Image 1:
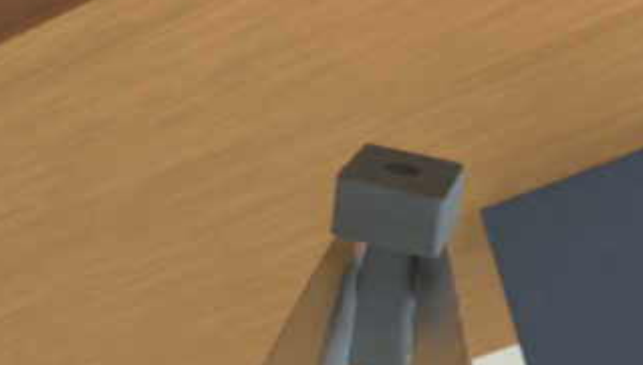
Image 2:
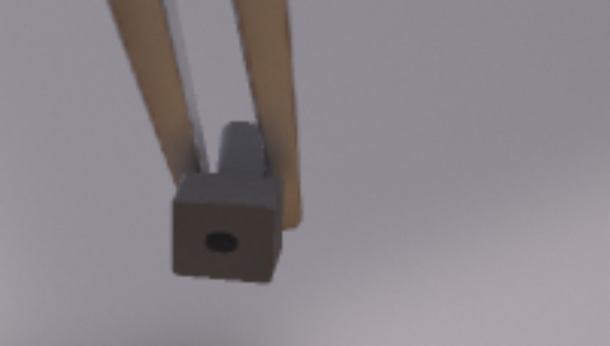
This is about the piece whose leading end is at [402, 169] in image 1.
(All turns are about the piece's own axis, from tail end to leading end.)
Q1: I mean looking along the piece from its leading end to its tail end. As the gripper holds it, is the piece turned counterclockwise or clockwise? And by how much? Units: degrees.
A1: clockwise, 12°
